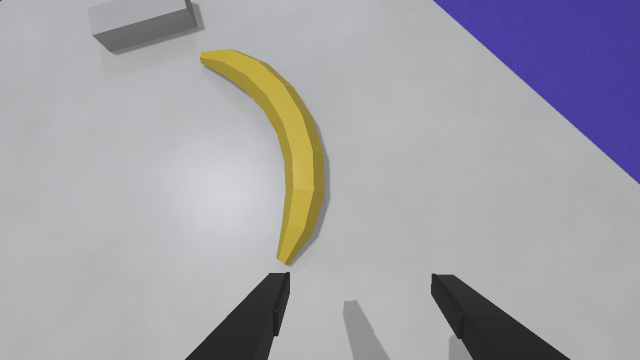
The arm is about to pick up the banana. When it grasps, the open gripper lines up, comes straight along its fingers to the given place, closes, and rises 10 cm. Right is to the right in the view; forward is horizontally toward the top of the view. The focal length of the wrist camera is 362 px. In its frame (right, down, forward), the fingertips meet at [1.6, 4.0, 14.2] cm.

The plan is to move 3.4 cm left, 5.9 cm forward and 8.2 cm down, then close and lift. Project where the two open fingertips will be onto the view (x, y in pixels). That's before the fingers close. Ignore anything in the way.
[254, 181] and [338, 181]

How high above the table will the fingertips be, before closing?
0.9 cm

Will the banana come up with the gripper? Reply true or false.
true

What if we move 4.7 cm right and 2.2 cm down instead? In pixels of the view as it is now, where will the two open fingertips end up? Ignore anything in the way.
[401, 279] and [526, 280]
